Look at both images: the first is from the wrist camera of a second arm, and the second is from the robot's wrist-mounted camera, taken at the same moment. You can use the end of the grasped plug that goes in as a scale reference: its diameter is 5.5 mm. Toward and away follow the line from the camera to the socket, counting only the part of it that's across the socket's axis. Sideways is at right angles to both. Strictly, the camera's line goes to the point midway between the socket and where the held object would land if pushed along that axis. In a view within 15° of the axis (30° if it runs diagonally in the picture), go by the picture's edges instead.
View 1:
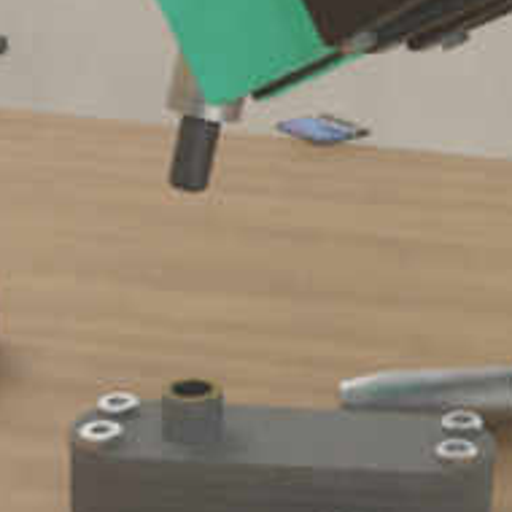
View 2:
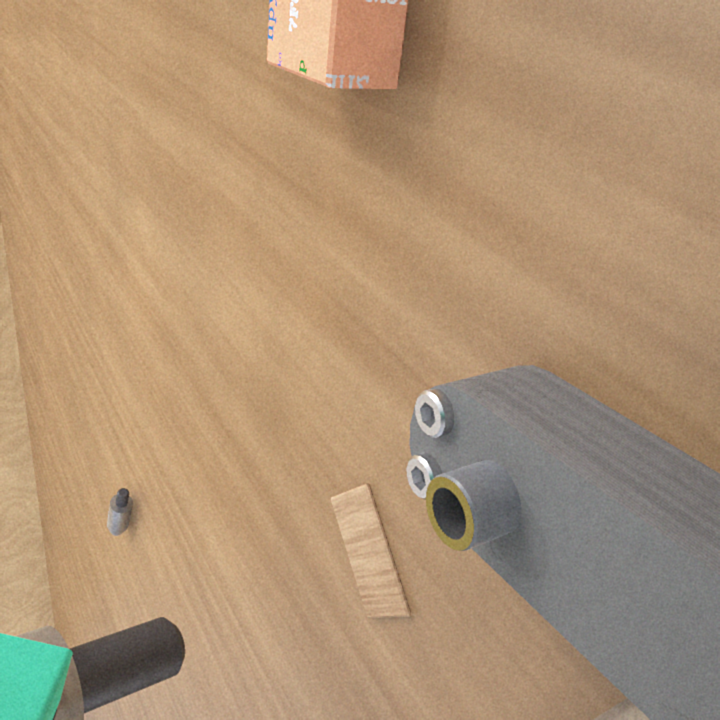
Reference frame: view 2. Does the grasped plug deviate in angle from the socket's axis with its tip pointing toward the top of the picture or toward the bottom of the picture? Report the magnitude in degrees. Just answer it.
0°
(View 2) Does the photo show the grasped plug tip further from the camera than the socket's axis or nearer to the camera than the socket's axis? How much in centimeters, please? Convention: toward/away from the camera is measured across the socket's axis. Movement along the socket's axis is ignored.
Further, 0.29 cm
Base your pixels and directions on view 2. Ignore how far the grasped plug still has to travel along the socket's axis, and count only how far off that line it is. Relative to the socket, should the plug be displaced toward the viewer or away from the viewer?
Toward the viewer
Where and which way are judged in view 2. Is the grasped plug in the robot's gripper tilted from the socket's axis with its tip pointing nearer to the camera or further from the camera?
Further
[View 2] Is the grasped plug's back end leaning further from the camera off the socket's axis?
No
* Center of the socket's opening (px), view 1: [192, 389]
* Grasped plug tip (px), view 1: [186, 189]
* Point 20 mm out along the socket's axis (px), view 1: [192, 263]
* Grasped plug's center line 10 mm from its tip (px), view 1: [201, 120]
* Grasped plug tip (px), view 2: [174, 643]
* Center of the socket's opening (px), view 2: [448, 513]
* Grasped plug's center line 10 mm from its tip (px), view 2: [70, 683]
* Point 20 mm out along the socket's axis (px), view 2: [294, 569]
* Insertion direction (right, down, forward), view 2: [0.85, -0.18, 0.50]
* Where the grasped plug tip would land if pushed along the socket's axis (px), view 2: [444, 539]
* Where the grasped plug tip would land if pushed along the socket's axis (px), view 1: [186, 400]
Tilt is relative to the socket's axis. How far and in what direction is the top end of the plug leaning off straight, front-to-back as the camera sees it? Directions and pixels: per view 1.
9° away from the camera
